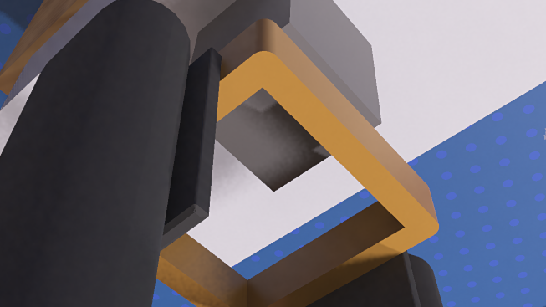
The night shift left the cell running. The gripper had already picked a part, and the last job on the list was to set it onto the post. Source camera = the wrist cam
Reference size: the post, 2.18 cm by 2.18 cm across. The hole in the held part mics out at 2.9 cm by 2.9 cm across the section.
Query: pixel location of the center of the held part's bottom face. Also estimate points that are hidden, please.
(254, 181)

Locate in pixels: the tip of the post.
(280, 115)

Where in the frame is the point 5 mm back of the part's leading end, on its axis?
(253, 204)

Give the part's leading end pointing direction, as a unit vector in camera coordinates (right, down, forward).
[0.01, -0.67, 0.74]

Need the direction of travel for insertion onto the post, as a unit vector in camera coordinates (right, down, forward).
[0.06, -0.68, 0.73]

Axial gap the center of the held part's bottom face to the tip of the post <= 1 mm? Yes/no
no

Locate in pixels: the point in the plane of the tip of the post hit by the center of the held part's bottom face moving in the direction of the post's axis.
(258, 131)

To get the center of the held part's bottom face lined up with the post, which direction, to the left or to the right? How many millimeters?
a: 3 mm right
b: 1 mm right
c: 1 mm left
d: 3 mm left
a

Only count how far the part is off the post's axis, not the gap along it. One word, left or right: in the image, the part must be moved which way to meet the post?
right

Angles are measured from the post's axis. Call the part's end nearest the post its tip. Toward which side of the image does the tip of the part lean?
Left

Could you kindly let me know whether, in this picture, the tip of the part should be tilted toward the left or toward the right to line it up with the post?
The tip should be tilted toward the right.

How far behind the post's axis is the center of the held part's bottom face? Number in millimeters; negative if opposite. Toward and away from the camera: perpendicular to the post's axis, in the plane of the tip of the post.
3

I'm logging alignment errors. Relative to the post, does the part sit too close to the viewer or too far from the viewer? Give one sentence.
It sits too far from the viewer.

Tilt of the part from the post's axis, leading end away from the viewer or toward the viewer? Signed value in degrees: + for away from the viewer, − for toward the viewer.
1

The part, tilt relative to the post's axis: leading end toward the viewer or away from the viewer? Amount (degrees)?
1° away
